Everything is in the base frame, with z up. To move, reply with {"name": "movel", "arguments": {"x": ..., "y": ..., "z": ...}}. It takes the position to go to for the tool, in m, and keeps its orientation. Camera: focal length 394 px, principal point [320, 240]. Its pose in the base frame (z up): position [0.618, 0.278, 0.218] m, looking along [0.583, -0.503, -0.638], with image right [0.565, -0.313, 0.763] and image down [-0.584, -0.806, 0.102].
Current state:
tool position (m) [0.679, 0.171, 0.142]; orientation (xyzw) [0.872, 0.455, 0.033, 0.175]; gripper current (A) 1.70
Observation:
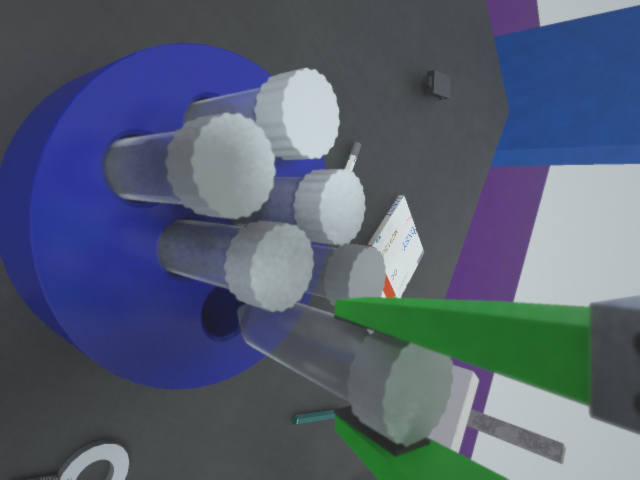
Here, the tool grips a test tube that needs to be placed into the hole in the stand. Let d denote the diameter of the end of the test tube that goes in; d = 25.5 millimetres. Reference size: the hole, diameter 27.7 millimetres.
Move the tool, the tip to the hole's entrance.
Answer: {"name": "movel", "arguments": {"x": 0.675, "y": 0.174, "z": 0.136}}
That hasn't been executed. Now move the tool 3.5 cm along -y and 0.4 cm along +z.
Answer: {"name": "movel", "arguments": {"x": 0.679, "y": 0.136, "z": 0.146}}
